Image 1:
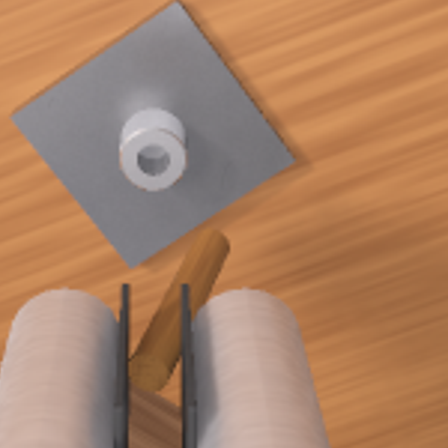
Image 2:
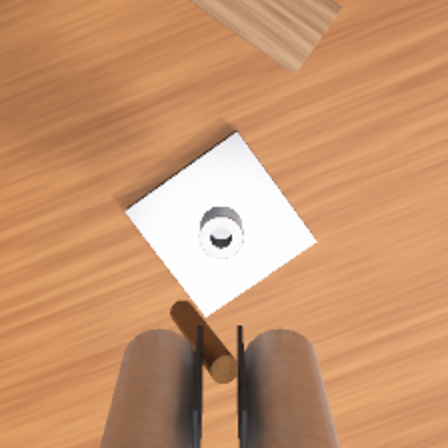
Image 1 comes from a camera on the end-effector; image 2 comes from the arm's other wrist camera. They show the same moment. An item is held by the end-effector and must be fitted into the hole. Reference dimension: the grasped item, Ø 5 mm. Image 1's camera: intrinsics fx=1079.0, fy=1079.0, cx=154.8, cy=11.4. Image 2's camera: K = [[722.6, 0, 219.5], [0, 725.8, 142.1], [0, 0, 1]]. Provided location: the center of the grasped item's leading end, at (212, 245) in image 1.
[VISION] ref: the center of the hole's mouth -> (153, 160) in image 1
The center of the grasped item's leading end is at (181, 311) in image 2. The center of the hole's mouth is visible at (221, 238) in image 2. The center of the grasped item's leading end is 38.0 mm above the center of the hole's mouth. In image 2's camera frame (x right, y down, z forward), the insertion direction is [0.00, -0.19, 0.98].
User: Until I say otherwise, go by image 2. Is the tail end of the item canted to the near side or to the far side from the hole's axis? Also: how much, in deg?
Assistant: Near side, 5°
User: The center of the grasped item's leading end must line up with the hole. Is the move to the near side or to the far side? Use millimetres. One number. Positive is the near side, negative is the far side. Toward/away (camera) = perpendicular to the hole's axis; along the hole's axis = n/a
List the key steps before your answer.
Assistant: Image 2: tip at (181, 311), hole at (221, 238)
Image 1: tip at (212, 245), hole at (153, 160)
Let g be the gap along the axis, d the offset away from image 2's camera, and s the offset to the right in image 2
s ≈ -7.9 mm
In image 2 it looks 14.8 mm out along the axis: 0.31 g + 0.95 d + 0.06 s = 14.8
In image 1 it looks 11.5 mm out along the axis: 0.38 g - 0.92 d - 0.05 s = 11.5
Solving: g = 38.1 mm, d = 3.7 mm
Final answer: 3.7
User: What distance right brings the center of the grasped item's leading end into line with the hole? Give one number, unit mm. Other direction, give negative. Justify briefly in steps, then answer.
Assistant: Tip at (181, 311), hole at (221, 238)
Gap along the axis ≈ 38.0 mm
Pushed straight in, it lands at (189, 249)
Its miss has a component of 30.9 px left
Scale that way ≈ 3.9 px/mm
Offset = 30.9 / 3.9 = 7.9 mm
Final answer: 7.9
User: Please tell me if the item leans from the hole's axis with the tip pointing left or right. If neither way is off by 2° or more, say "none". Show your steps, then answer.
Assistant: Tip at (181, 311)
20 mm back along its center line: (209, 349)
If it were straight, that would be at (176, 358)
The difference has a component of 32.8 px right
At about 5.6 px/mm, that's 32.8 / 5.6 = 5.9 mm
Its tail end leans asin(5.9 / 20) = 17° that way, so its tip points left
Final answer: Left
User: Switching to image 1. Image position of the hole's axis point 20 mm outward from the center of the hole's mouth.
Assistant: (153, 209)
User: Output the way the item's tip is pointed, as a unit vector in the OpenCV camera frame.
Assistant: [0.30, -0.30, 0.91]
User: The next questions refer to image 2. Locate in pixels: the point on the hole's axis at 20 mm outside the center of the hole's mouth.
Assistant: (221, 265)
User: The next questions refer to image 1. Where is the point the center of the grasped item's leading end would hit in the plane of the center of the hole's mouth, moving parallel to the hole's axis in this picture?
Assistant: (200, 143)
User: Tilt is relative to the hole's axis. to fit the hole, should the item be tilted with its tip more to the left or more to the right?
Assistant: left
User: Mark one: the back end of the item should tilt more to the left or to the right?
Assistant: right
